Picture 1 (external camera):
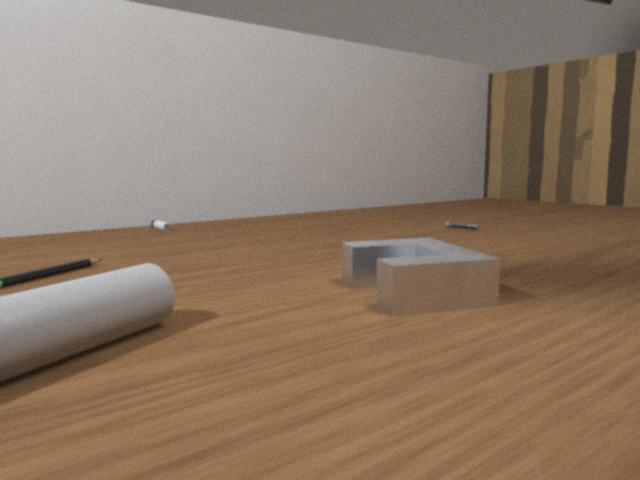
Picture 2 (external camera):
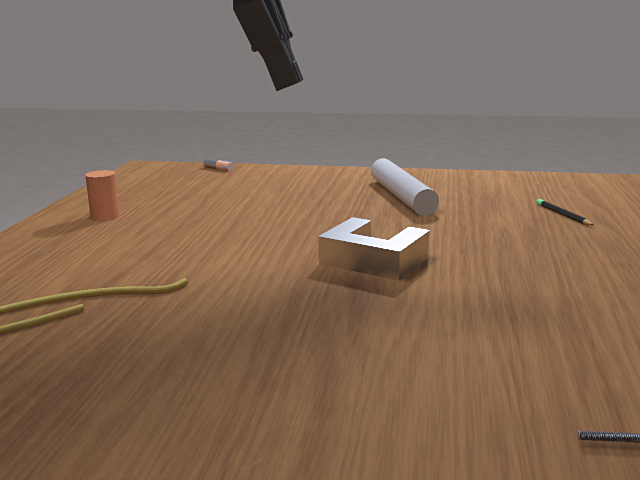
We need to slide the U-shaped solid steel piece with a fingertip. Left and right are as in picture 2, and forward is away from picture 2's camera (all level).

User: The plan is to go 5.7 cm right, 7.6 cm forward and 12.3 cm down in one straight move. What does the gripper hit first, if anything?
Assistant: Nothing
